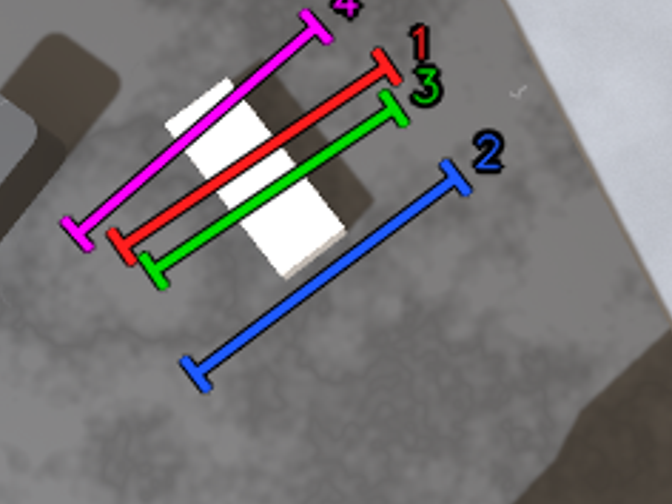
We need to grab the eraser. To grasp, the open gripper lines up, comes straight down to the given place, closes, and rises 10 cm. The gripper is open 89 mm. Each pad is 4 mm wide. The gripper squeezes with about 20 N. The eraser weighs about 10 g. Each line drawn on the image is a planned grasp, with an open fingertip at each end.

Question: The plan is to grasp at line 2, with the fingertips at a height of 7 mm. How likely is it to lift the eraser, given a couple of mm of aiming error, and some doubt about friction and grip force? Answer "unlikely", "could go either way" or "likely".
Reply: unlikely
